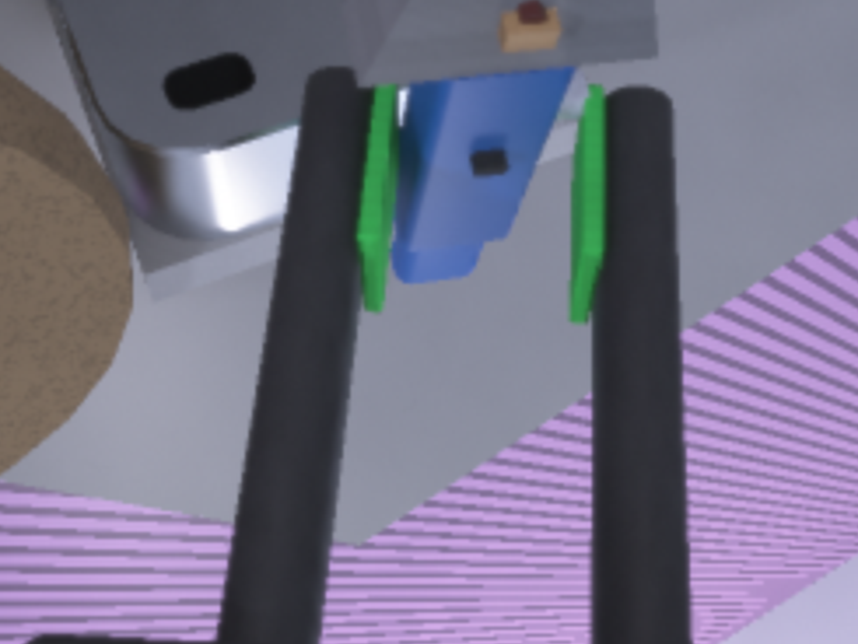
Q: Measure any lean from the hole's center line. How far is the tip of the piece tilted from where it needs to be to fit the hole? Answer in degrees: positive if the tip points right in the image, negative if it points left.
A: -6°

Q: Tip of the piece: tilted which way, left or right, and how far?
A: 6° to the left

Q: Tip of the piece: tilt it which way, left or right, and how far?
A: 6° to the right

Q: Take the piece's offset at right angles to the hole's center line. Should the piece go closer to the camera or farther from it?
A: Farther

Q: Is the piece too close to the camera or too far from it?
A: Too close

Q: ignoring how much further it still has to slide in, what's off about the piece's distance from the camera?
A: it's too close

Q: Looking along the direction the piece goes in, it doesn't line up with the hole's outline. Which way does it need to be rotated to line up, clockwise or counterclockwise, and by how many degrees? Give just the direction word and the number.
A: counterclockwise 11

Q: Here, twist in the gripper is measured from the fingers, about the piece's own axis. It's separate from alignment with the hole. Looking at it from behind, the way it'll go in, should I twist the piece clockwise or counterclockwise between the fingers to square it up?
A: clockwise

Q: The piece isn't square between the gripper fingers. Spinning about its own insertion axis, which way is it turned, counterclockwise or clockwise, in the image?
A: counterclockwise

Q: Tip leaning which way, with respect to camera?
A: Away from the camera.

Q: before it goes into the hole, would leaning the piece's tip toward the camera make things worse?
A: no

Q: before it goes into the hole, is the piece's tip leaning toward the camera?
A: no

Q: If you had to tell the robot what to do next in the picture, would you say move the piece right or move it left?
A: I'd say move it left.

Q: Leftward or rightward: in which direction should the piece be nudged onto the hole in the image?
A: Leftward
